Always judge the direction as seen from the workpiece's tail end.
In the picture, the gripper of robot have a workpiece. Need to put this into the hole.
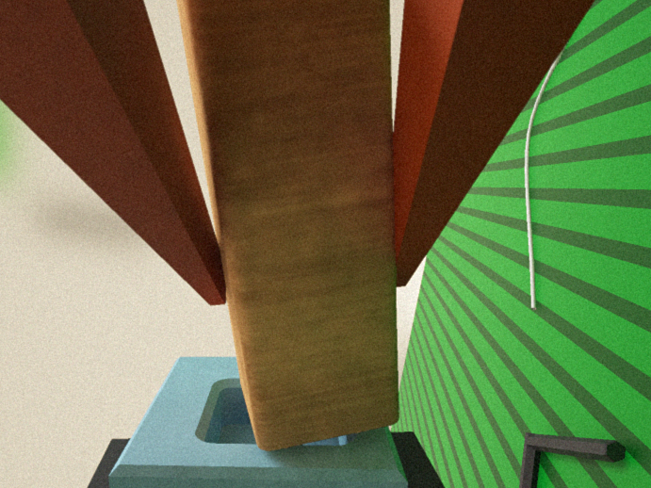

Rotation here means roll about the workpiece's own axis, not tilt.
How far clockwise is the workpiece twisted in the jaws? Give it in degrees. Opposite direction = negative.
-13
